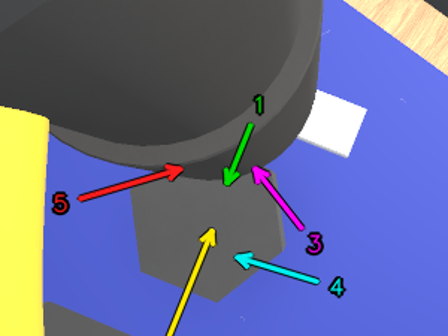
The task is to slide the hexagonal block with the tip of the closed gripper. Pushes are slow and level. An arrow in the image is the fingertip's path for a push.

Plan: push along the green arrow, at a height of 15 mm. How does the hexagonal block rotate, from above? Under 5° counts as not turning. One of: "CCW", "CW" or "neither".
neither

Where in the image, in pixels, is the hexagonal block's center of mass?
(213, 219)

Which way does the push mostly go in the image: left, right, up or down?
down

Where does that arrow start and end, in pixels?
From (250, 125) to (227, 183)
